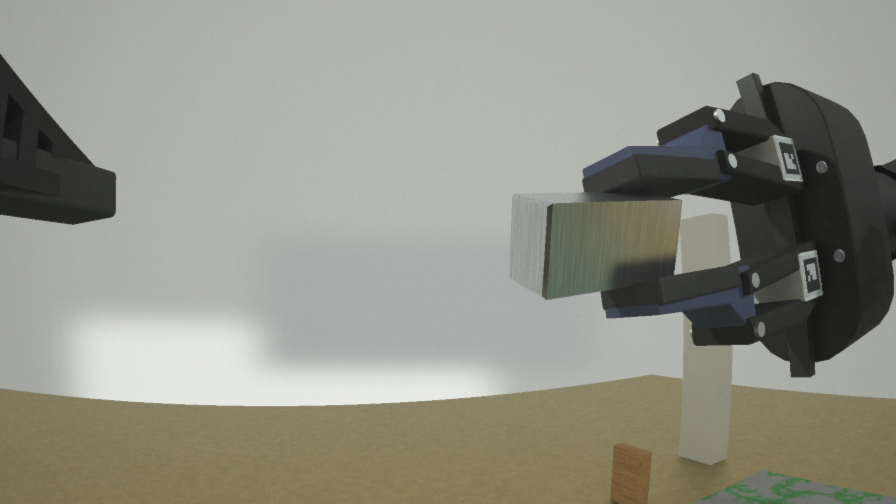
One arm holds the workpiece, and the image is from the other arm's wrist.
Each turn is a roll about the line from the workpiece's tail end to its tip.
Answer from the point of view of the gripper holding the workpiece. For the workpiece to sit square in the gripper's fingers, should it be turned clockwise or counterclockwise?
clockwise
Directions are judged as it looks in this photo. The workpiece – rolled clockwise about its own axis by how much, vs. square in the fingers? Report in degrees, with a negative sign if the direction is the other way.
22.1
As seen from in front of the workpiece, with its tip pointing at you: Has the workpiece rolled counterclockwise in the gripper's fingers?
no
